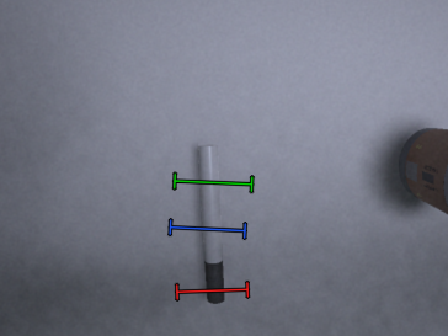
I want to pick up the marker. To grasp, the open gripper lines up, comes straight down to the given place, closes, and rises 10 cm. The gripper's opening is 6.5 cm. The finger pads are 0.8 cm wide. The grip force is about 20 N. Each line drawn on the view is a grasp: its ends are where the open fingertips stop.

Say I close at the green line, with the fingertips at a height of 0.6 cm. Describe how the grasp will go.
It's held firmly, and lifts cleanly.
